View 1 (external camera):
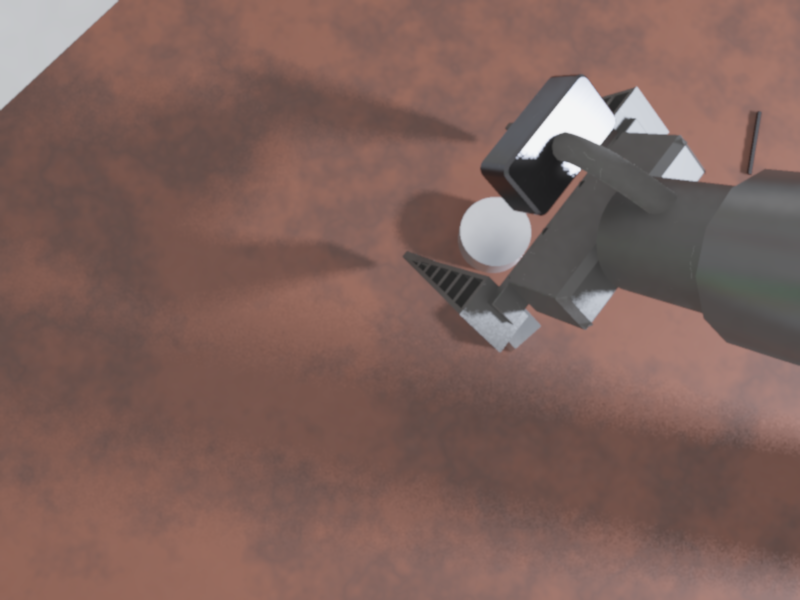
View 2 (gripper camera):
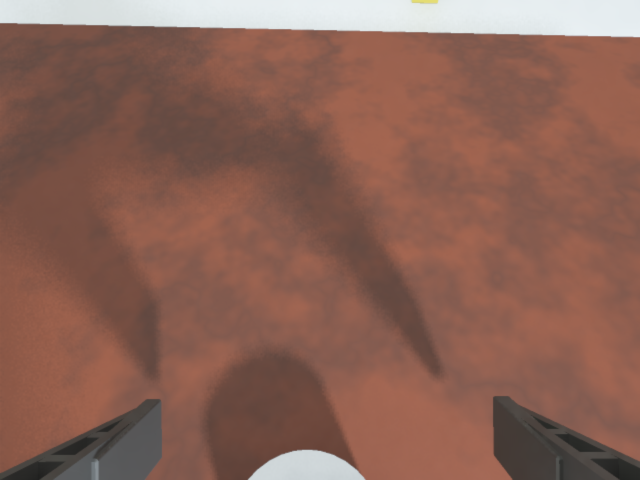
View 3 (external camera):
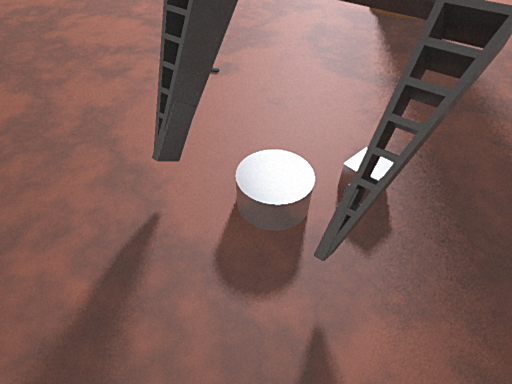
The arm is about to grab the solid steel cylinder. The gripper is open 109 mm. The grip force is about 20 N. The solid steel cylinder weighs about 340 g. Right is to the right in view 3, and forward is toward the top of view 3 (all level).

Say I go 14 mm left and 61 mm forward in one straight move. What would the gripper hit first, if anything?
The solid steel cylinder
